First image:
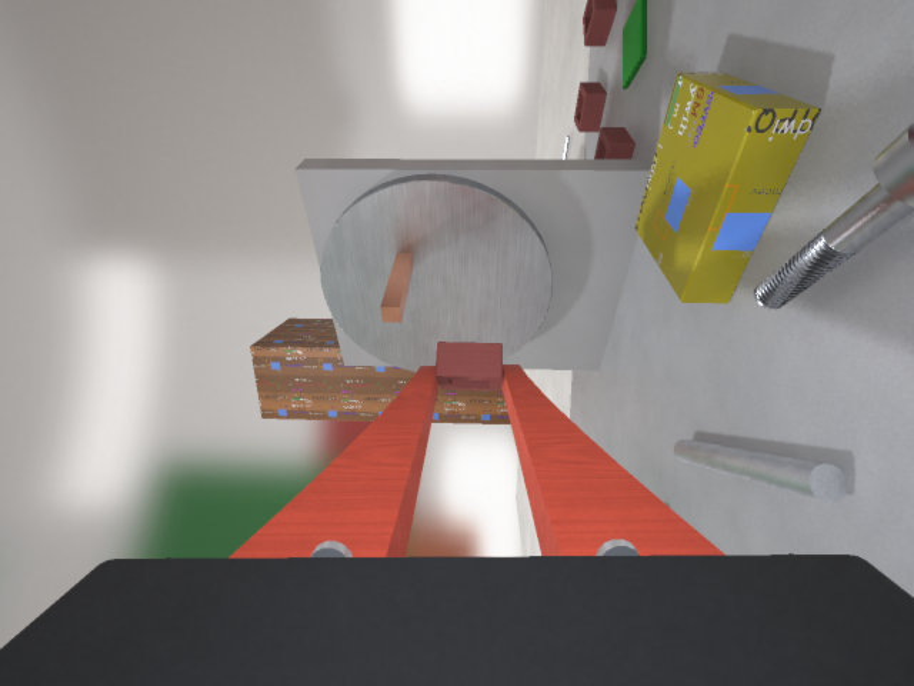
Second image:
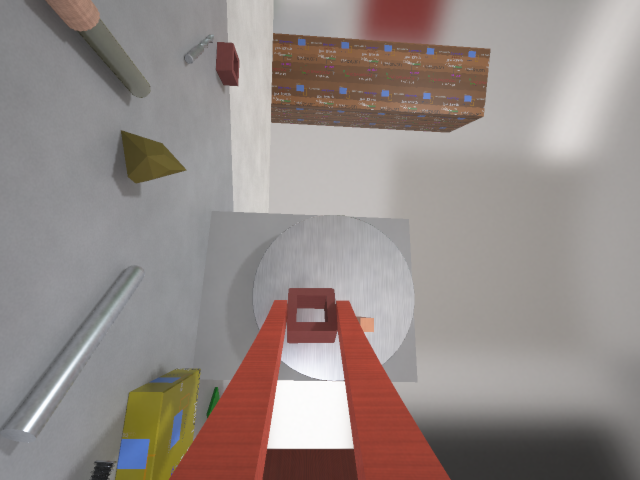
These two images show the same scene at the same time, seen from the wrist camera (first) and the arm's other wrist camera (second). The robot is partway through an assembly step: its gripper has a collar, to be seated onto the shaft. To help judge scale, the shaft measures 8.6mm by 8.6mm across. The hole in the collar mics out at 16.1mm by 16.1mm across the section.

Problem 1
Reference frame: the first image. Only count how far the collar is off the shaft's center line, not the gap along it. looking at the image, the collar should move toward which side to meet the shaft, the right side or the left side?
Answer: the left side
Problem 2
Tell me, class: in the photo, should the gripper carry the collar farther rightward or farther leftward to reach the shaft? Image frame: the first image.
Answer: It should carry it farther leftward.
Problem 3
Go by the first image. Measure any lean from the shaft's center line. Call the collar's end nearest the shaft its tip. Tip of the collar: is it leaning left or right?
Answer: Left.
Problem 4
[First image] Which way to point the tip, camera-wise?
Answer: Away from the camera.
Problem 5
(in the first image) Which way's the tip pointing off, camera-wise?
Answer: Toward the camera.
